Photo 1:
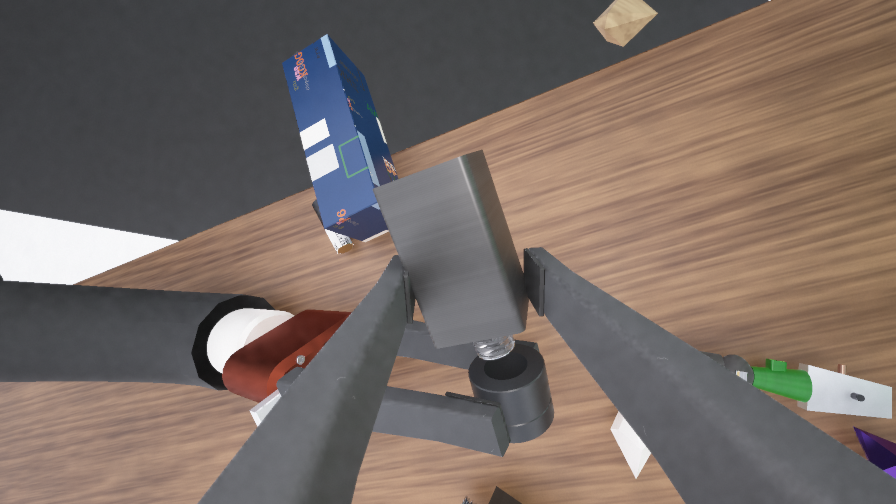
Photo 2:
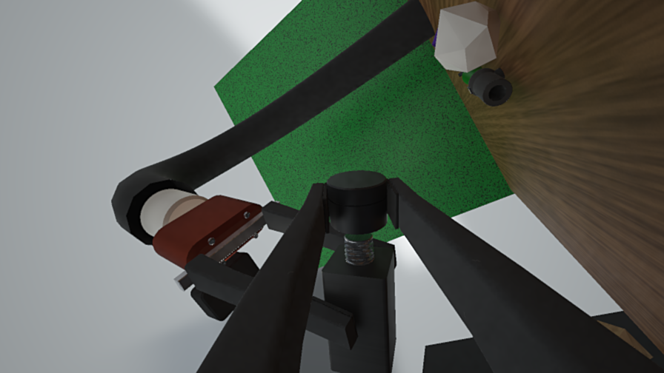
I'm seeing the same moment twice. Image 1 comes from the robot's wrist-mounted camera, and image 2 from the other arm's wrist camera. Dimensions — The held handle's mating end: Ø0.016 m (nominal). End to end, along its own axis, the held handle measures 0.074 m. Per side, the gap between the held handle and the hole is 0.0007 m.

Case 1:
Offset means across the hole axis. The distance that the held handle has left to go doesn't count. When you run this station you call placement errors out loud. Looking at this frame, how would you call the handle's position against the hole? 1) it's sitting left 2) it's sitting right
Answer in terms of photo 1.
1
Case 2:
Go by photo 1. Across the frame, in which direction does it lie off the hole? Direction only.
left
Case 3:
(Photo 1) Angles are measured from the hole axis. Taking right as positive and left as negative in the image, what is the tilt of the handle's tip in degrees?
6°
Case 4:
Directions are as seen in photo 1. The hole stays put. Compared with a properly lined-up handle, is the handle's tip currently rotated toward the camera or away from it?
The tip is rotated 4° toward the camera.
